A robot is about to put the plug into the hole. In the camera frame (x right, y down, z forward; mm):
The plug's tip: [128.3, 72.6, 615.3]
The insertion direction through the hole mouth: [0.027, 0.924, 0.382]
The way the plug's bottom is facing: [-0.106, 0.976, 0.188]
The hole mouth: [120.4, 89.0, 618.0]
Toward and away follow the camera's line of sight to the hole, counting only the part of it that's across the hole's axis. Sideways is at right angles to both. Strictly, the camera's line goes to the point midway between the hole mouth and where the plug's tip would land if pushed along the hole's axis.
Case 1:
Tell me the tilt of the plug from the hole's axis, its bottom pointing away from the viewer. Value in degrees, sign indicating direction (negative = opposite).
-13

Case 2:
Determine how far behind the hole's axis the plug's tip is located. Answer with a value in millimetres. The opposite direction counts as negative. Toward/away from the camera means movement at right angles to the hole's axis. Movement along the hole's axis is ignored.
5.4

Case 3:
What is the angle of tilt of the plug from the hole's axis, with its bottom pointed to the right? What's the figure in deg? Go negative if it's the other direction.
-5

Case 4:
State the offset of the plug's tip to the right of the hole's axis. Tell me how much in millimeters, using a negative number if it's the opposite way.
7.4
